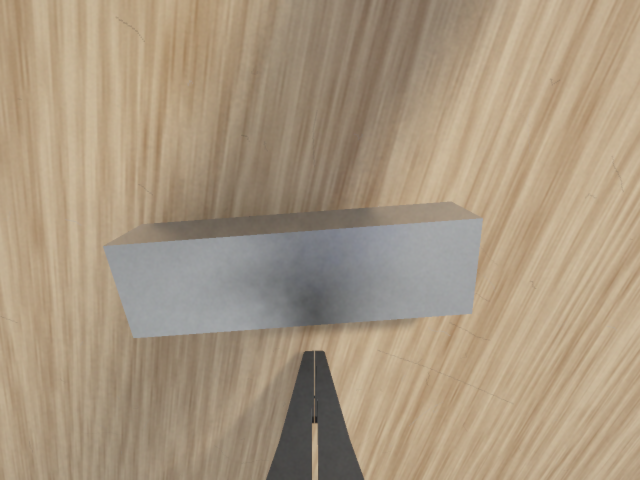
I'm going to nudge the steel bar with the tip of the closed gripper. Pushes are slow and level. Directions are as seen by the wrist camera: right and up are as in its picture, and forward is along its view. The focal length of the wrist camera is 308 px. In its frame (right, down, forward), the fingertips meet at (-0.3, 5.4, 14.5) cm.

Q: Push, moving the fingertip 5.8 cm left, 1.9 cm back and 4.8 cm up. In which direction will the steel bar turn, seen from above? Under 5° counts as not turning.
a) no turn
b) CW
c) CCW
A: b

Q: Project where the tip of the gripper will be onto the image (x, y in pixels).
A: (171, 253)

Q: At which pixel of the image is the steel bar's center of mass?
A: (299, 266)

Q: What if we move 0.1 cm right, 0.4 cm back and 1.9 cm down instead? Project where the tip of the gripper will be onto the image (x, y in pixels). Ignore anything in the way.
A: (315, 399)

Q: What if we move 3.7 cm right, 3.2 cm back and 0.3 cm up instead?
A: (413, 377)
